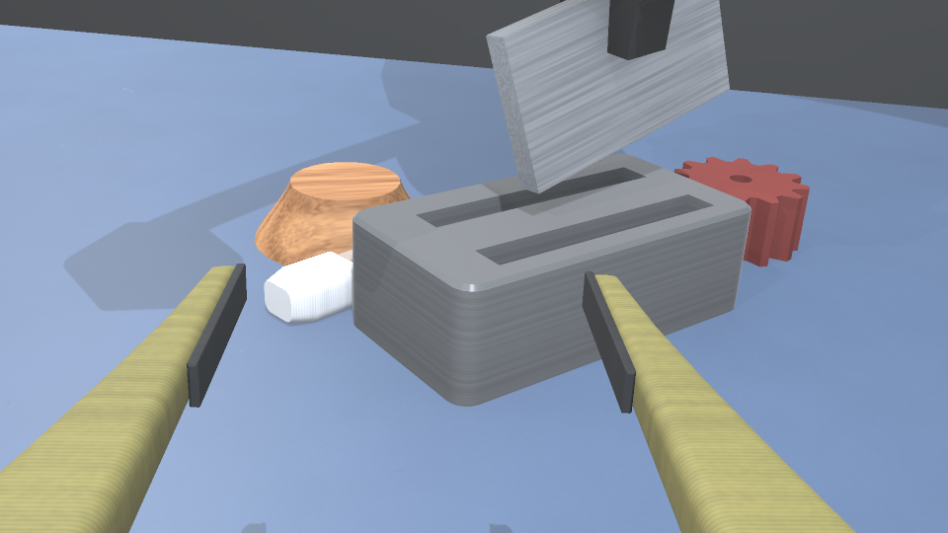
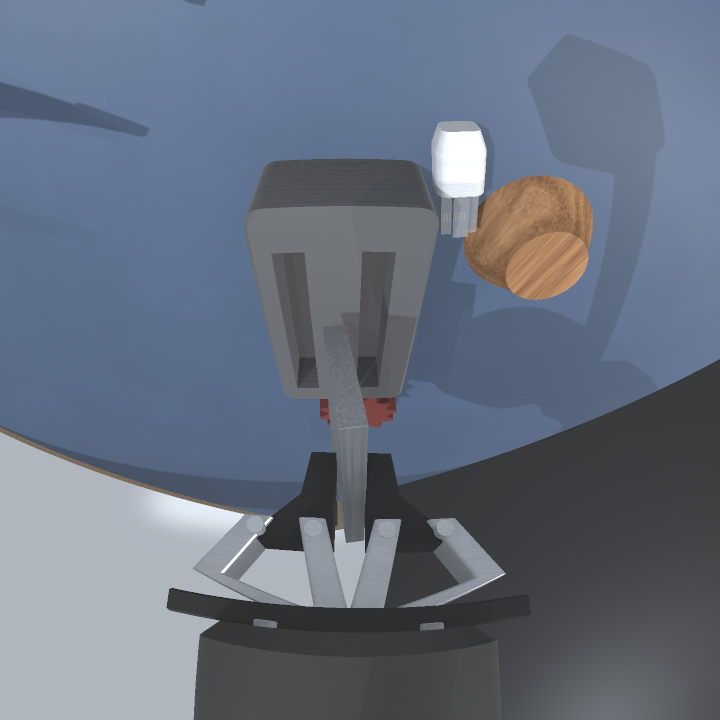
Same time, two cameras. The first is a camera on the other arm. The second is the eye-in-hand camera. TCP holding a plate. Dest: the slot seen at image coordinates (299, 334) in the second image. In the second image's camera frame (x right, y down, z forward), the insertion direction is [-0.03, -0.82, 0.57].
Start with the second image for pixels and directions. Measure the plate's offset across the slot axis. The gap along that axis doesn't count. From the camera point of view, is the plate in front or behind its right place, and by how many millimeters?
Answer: Behind, 18 mm
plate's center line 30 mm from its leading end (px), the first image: [610, 19]
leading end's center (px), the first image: [631, 137]
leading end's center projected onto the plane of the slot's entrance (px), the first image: [624, 195]

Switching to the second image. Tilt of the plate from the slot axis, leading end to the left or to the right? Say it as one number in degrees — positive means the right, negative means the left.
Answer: -6

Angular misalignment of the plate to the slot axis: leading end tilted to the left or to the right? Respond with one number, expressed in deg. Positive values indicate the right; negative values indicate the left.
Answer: -6
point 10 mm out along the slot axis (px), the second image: [297, 359]
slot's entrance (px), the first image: [602, 226]
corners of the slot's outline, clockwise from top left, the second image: [271, 253], [304, 252], [319, 387], [297, 387]
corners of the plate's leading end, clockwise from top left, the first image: [521, 188], [710, 87], [729, 90], [539, 194]
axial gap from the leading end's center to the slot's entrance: 16 mm

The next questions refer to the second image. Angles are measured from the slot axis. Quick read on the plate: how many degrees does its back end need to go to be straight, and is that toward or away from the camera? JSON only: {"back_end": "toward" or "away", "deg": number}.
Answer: {"back_end": "away", "deg": 15}

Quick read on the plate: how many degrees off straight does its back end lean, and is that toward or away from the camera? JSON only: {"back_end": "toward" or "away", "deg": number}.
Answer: {"back_end": "toward", "deg": 15}
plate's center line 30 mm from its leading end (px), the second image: [350, 477]
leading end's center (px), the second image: [337, 403]
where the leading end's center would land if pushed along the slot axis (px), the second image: [337, 366]
